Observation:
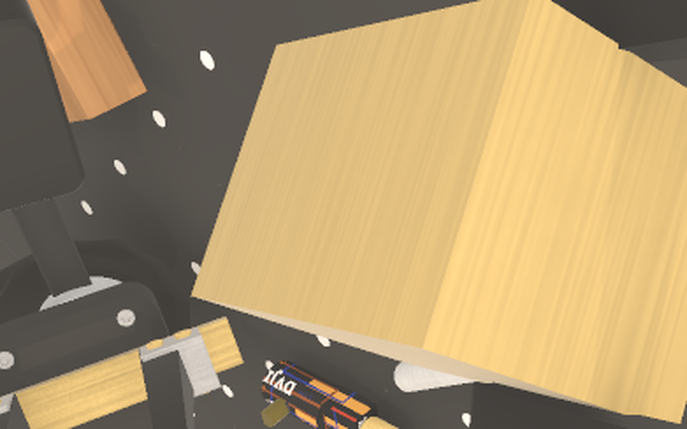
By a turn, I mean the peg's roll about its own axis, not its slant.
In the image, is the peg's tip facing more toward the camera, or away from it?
away
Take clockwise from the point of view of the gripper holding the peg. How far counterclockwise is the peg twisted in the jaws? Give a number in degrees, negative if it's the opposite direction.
-15
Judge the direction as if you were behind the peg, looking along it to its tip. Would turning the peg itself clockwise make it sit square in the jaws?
no
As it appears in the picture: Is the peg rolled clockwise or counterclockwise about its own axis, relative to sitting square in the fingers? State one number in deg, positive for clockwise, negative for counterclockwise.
+15
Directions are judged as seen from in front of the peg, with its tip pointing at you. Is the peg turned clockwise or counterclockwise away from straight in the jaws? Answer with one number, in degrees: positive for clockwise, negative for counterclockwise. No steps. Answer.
-15
